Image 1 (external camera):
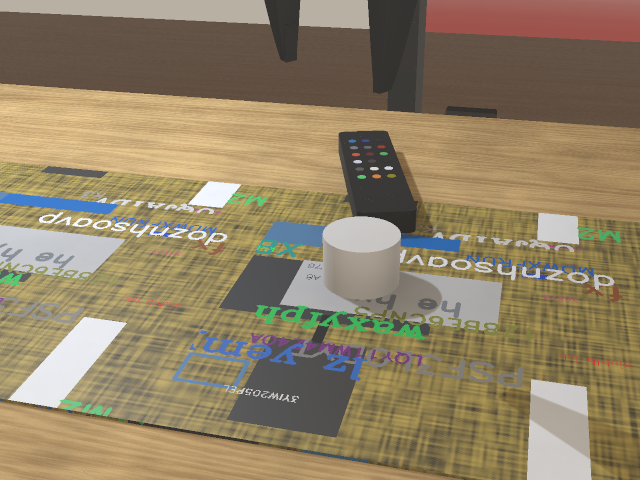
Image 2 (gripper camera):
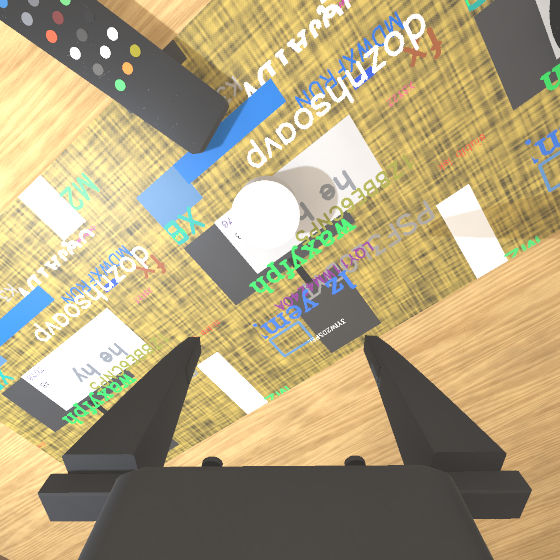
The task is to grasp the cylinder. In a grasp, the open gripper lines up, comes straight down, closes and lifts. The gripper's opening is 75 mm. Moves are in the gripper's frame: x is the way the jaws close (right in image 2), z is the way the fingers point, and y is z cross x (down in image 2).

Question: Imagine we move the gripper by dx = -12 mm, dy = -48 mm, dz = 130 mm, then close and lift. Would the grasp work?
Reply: Yes

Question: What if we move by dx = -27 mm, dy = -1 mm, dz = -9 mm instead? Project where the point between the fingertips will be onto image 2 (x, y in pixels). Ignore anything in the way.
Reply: (219, 354)

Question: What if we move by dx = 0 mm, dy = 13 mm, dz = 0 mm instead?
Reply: (282, 366)

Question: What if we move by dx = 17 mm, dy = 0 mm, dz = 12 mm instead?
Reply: (315, 329)

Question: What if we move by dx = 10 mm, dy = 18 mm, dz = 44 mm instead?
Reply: (297, 326)

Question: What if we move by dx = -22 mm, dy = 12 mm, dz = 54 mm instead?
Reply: (246, 310)

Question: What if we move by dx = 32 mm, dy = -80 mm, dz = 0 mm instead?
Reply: (370, 157)

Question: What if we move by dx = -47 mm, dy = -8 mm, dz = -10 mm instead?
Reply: (171, 343)

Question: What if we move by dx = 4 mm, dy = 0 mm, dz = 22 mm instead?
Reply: (288, 318)
